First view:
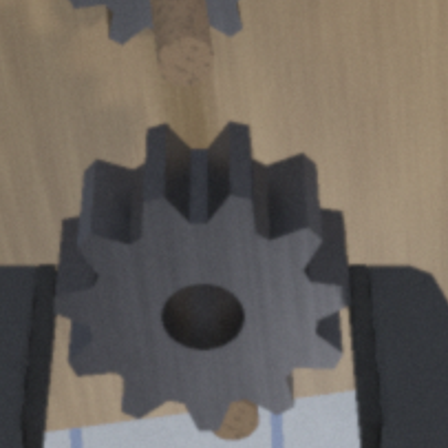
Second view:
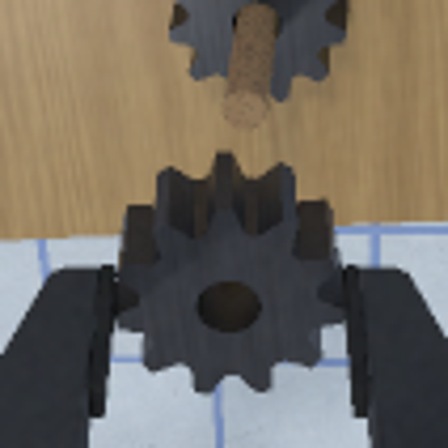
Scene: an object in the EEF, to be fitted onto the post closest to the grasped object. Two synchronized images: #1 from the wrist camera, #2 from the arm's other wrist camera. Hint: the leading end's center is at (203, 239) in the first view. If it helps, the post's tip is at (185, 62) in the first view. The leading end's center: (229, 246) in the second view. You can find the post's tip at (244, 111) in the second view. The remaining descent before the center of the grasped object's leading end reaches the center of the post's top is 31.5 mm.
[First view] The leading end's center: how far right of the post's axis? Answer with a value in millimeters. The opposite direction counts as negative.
-0.5
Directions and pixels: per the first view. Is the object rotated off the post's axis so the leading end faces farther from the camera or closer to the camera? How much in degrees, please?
farther, 1 deg
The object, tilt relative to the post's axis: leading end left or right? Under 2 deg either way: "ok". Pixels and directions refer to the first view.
right
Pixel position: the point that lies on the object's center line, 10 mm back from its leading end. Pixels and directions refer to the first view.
(203, 305)
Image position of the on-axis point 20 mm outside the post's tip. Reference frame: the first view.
(199, 168)
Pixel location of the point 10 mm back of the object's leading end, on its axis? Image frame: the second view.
(229, 297)
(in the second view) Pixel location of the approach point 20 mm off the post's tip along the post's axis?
(232, 194)
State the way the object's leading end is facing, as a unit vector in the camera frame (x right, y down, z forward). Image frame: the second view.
[0.00, -0.59, 0.81]
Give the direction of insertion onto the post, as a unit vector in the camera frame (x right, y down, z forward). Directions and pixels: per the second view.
[0.08, -0.59, 0.81]
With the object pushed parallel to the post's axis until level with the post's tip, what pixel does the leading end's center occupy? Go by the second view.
(248, 109)
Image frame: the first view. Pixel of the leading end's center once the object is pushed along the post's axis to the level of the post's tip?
(181, 64)
